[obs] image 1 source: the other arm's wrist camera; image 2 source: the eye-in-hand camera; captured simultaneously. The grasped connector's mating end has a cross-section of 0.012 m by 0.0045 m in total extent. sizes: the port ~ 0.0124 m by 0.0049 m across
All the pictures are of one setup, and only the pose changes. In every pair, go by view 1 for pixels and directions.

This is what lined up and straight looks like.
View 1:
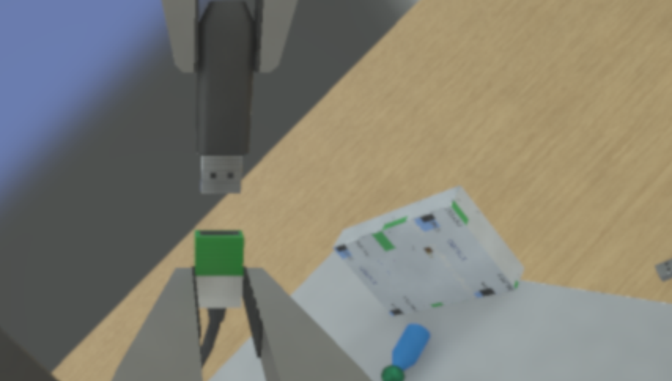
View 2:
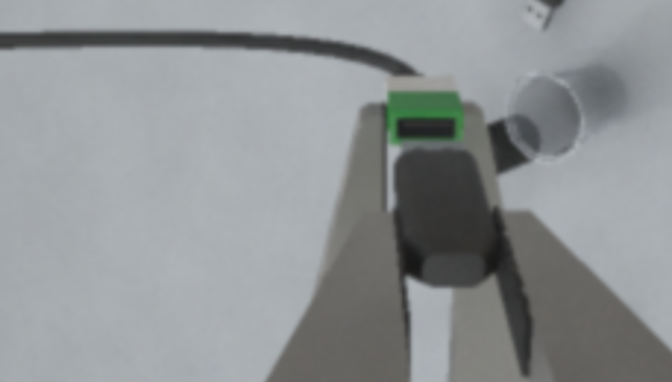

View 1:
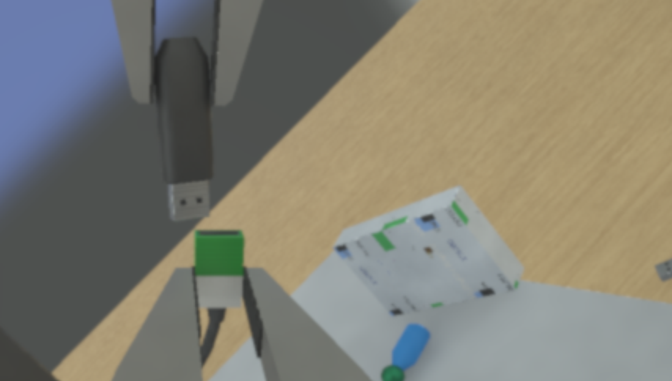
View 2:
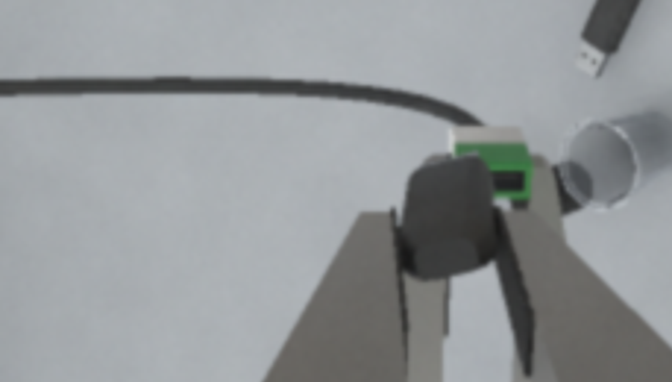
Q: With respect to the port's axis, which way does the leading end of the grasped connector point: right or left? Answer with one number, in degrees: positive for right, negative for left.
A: 4

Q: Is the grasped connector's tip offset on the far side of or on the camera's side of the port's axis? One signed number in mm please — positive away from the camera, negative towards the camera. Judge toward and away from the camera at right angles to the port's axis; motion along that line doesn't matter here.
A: 3.6

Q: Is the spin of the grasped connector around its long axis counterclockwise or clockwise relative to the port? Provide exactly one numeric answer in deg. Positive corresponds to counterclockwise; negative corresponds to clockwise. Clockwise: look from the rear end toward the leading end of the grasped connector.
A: 15

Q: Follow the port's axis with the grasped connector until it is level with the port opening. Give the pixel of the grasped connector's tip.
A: (189, 229)

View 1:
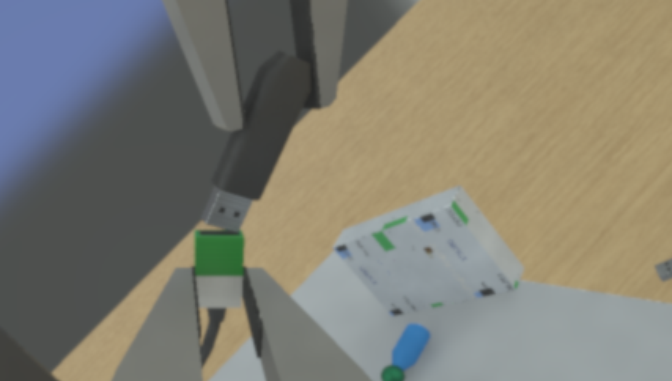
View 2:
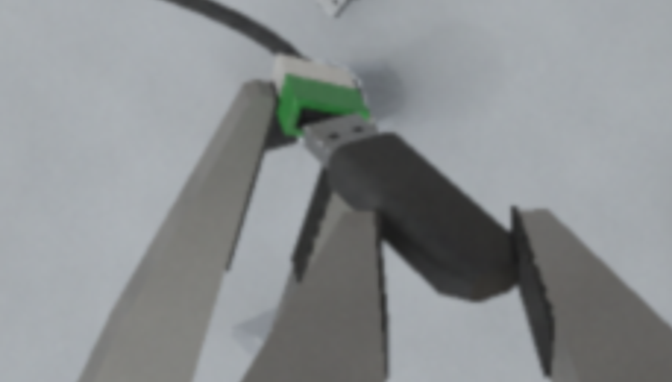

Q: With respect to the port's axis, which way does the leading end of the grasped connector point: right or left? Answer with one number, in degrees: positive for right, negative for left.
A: -21

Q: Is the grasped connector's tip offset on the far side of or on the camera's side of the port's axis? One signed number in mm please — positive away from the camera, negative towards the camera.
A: 0.0

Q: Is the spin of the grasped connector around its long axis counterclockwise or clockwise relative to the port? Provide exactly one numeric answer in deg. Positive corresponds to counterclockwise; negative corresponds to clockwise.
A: 17

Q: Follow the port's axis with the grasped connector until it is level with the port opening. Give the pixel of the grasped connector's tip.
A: (219, 233)

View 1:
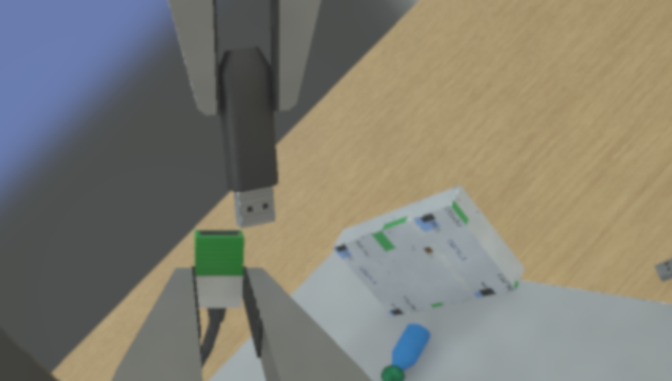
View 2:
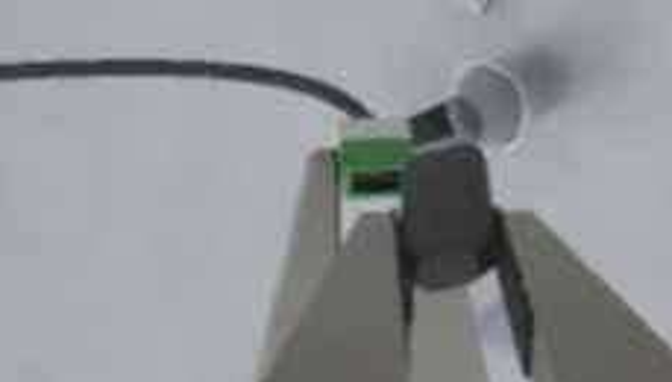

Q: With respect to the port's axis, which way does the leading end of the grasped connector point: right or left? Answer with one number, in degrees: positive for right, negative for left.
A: 8

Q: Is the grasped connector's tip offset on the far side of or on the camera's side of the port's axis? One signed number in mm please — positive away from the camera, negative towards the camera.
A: 8.6

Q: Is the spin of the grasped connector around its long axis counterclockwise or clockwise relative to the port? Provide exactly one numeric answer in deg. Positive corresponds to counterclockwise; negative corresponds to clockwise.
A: 17

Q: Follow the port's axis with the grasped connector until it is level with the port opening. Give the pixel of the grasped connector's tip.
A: (256, 226)

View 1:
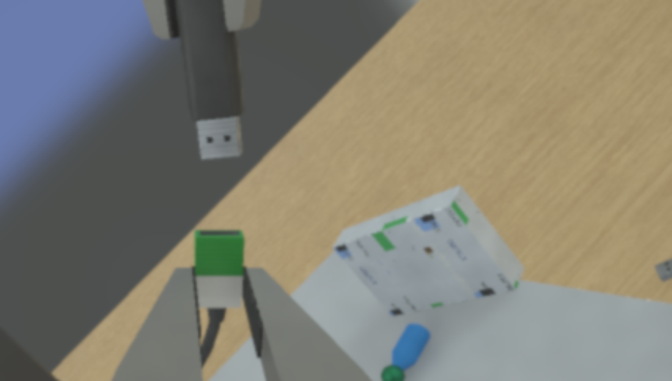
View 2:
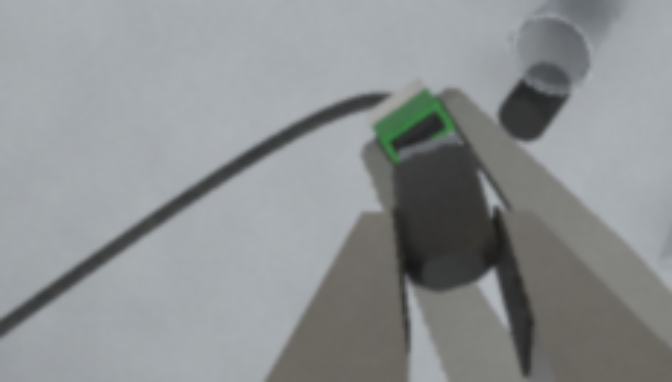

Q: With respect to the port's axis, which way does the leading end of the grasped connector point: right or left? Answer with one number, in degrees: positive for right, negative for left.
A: 8

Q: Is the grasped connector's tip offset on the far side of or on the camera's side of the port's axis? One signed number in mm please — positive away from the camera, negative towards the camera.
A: 3.3

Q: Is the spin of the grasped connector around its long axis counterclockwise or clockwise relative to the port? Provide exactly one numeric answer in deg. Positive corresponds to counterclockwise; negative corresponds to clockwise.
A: -15

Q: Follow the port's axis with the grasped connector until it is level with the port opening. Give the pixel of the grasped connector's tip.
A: (219, 229)

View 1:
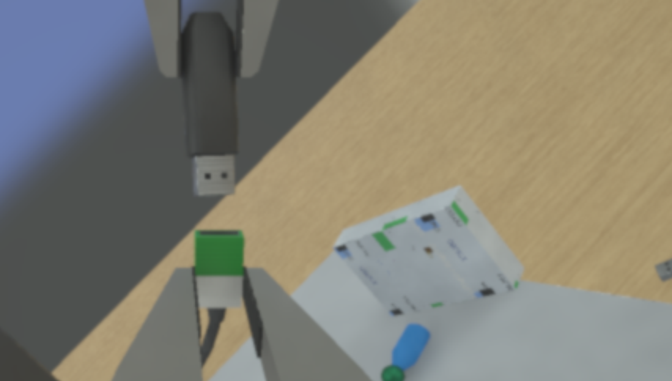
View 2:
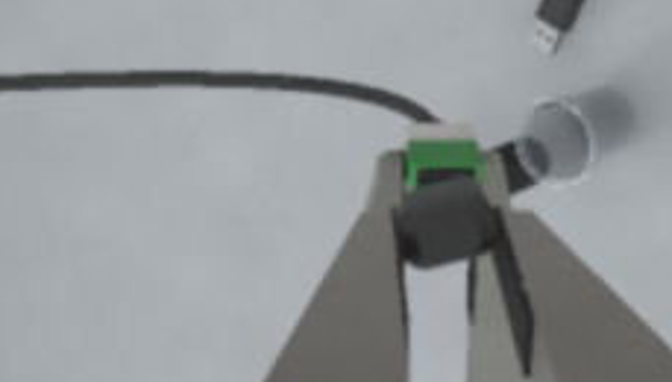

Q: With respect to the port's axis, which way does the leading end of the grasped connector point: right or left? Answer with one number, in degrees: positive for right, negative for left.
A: 5

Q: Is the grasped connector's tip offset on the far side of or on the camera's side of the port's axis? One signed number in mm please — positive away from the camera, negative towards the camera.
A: 0.2

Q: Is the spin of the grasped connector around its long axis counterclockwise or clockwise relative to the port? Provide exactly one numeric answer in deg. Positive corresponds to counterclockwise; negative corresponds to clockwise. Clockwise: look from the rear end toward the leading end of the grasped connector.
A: 15

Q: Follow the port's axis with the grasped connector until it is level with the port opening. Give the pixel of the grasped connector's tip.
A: (213, 232)
